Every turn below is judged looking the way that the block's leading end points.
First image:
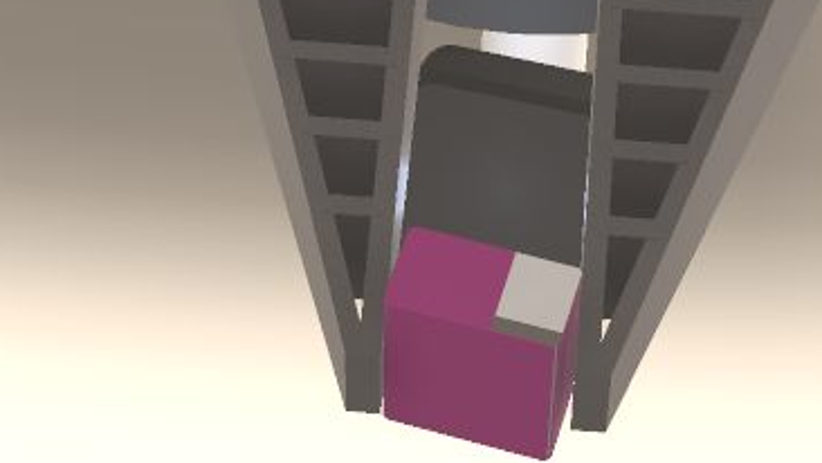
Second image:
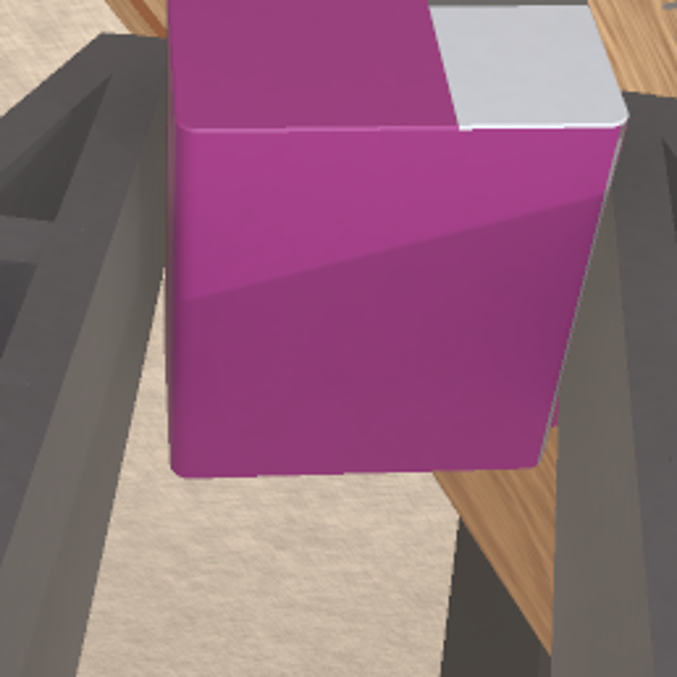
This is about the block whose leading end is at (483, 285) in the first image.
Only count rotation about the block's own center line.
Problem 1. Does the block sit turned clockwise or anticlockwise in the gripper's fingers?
anticlockwise
